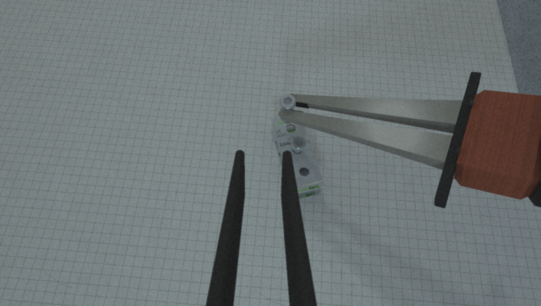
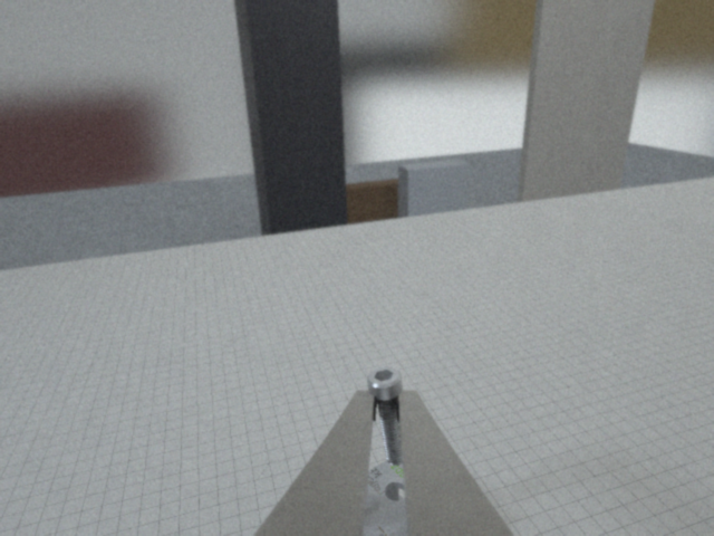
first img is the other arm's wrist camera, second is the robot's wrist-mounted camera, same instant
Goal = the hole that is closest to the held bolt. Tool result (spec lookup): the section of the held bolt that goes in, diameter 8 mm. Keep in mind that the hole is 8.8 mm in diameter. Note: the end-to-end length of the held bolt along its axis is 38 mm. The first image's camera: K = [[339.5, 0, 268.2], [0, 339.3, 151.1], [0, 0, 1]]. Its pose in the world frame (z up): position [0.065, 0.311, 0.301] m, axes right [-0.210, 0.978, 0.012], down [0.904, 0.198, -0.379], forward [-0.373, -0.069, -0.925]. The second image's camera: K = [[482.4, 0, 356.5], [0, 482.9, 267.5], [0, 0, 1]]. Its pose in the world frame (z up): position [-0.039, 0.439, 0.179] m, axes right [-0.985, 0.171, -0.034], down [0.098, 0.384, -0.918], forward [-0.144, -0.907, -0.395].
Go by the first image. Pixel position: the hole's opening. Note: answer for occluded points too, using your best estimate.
(290, 128)
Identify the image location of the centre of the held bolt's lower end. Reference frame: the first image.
(287, 119)
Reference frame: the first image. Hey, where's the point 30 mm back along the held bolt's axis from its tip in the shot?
(287, 105)
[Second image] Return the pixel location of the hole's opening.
(395, 491)
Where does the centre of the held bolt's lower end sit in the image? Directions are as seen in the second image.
(396, 458)
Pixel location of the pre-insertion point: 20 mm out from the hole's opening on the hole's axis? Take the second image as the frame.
(395, 451)
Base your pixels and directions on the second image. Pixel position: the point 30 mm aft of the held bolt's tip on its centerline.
(386, 394)
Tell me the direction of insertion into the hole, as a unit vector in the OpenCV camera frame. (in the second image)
[0.03, 0.92, 0.40]
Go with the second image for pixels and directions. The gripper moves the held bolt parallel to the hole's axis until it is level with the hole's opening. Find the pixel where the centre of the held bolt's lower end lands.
(396, 482)
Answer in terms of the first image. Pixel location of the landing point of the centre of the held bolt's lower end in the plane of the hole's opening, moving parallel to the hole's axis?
(286, 126)
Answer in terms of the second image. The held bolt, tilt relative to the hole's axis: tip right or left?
right
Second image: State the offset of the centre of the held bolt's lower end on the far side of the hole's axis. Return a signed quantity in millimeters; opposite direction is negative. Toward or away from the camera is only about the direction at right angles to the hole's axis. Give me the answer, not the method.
4.2
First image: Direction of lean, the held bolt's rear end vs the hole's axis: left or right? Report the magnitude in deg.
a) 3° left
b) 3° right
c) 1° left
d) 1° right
a
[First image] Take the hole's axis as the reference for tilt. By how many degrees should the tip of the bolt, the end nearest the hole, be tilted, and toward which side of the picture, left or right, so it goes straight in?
3° to the left
